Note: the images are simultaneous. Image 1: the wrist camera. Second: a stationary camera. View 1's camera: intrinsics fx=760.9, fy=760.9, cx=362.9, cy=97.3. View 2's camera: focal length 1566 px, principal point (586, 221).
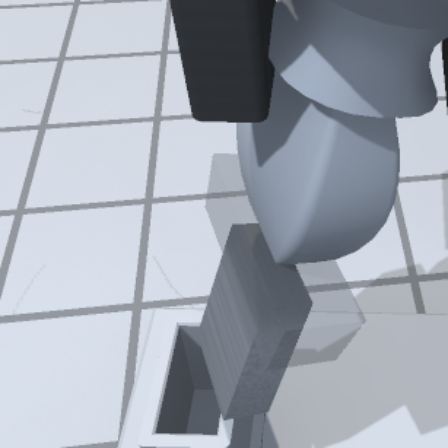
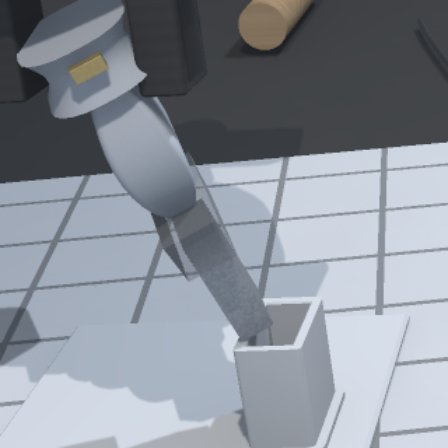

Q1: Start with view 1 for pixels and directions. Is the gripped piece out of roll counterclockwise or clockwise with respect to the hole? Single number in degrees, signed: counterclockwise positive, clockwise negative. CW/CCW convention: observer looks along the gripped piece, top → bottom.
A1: 23

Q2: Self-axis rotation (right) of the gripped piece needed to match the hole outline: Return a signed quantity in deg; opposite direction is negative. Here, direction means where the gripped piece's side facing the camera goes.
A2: -23
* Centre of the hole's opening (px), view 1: (196, 375)
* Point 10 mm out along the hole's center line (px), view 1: (189, 342)

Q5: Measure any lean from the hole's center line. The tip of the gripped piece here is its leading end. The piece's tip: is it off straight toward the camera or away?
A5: Toward, by 4°.

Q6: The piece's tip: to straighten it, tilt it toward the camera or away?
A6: Away, by 4°.
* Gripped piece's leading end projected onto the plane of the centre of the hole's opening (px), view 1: (231, 379)

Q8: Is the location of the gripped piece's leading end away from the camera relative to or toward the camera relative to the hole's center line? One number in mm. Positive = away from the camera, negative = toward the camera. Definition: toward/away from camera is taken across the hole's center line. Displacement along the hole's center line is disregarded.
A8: -2.4

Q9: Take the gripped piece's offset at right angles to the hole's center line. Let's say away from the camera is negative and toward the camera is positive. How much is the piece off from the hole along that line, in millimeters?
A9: +2.4 mm
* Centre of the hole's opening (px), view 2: (278, 323)
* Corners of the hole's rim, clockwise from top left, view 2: (266, 303), (310, 301), (291, 344), (245, 345)
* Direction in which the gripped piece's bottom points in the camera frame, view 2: [0.35, 0.77, 0.53]

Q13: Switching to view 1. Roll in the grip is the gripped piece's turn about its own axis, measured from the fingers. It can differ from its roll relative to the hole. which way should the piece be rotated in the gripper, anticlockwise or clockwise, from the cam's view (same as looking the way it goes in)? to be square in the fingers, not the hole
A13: clockwise

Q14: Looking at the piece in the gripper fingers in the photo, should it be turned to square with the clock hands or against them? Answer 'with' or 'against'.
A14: with
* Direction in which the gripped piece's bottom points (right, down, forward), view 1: [-0.32, 0.82, 0.47]
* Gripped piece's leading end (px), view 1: (230, 374)
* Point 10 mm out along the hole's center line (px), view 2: (272, 280)
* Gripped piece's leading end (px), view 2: (250, 315)
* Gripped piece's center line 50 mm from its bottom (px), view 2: (129, 123)

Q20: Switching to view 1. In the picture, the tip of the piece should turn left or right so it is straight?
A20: right
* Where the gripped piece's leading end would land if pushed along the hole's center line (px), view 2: (252, 322)
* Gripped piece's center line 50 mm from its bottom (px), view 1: (320, 125)
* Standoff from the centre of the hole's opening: 1.7 mm

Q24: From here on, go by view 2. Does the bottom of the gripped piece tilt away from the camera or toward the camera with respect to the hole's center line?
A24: Away

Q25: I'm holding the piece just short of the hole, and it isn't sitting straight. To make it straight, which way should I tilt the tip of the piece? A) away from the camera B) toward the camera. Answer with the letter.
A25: B
